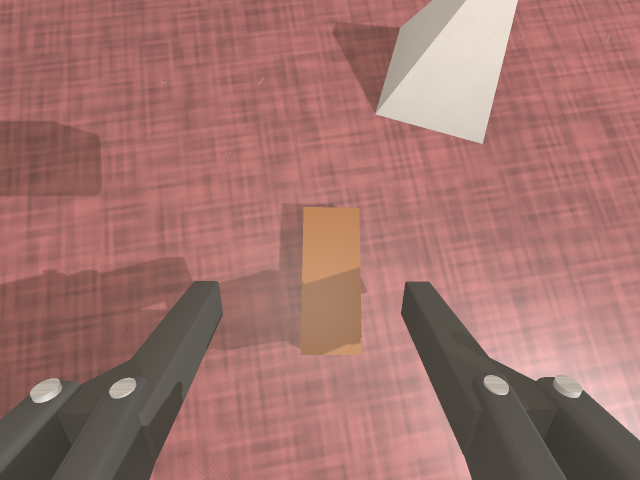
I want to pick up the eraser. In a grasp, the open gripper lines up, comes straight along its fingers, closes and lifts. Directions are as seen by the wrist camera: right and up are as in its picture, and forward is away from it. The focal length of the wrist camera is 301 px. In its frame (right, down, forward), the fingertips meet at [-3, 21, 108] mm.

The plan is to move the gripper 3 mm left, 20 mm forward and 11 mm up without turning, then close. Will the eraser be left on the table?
No.

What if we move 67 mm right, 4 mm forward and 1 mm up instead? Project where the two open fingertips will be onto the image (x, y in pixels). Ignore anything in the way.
[406, 294] and [580, 294]

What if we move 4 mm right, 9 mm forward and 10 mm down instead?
[240, 320] and [407, 319]

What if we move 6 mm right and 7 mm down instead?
[237, 318] and [418, 317]
